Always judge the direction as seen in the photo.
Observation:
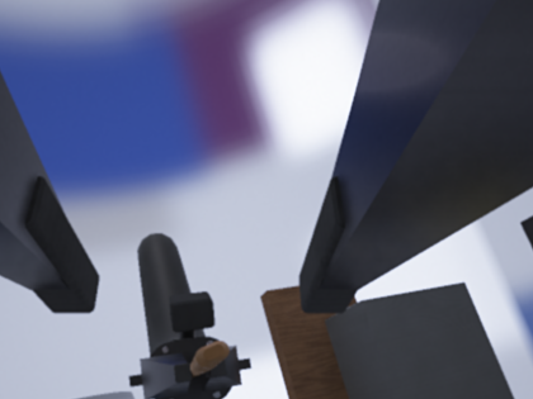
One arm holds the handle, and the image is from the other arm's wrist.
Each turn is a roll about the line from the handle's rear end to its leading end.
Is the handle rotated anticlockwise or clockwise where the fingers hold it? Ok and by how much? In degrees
anticlockwise, 16°
